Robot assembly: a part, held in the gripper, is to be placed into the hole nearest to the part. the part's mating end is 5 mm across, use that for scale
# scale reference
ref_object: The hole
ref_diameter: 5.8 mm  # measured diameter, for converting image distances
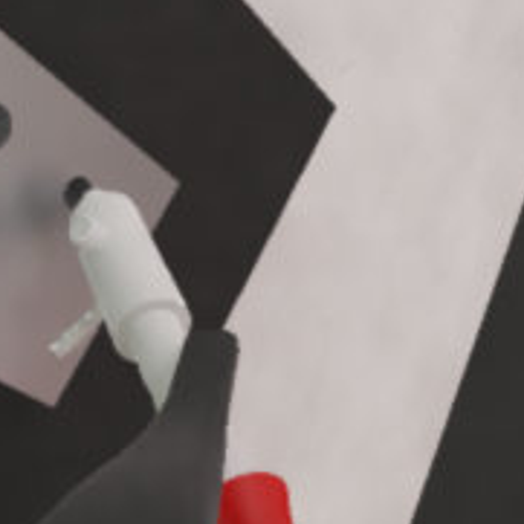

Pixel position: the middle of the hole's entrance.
(78, 193)
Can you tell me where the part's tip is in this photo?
(93, 199)
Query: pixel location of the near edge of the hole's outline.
(64, 189)
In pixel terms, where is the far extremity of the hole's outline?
(91, 197)
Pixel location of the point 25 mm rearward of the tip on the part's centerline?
(135, 291)
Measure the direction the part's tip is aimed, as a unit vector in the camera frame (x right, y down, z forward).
[-0.41, -0.47, 0.78]
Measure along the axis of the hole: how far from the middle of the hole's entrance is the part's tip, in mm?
3.4 mm
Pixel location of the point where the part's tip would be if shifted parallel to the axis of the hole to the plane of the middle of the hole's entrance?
(81, 196)
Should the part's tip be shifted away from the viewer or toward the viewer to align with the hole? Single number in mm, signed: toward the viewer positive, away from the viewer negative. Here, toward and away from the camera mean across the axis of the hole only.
+0.9
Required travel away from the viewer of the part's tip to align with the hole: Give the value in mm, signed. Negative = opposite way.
-0.9
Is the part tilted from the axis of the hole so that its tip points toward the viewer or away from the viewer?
Away
